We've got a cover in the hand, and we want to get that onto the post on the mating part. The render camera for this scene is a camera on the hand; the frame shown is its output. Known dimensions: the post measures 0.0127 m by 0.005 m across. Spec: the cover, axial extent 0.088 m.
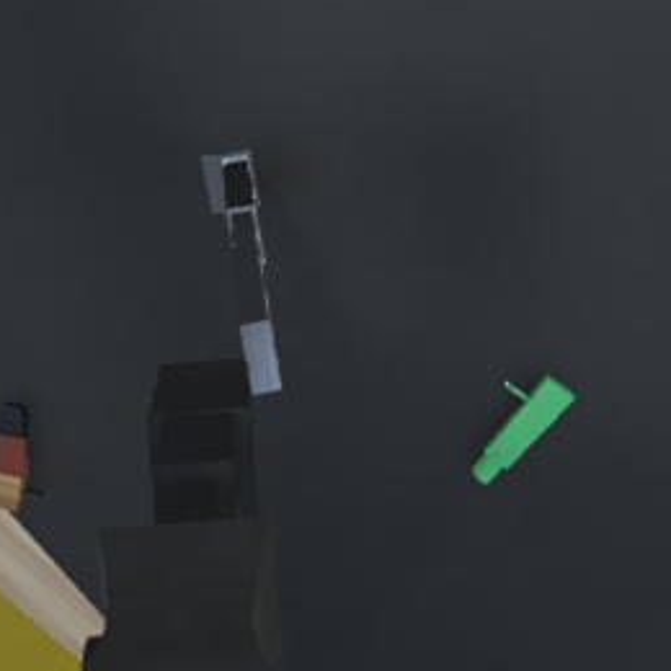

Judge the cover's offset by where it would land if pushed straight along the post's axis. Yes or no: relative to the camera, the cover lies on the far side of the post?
Yes
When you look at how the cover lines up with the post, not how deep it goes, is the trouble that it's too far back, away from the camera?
Yes
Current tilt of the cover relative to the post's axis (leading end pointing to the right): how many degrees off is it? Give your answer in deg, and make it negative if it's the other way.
1
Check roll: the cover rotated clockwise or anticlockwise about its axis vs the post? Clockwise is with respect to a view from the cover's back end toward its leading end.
Clockwise
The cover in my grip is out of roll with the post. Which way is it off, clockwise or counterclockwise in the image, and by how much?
Clockwise, by 7°.
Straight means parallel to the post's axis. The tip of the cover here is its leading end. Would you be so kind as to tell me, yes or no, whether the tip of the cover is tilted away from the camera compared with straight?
Yes
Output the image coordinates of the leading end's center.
(208, 426)
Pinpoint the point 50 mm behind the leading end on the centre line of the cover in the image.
(195, 585)
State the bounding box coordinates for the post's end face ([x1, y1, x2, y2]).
[239, 320, 281, 394]
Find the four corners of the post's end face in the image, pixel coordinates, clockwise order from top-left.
(239, 325), (268, 320), (281, 389), (253, 394)
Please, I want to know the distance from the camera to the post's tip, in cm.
18.5 cm
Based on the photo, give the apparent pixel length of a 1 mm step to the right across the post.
5.9
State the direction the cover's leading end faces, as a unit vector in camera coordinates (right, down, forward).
[-0.02, -0.10, 1.00]
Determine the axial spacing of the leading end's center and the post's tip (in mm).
7.9 mm
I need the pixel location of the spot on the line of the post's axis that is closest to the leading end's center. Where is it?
(263, 377)
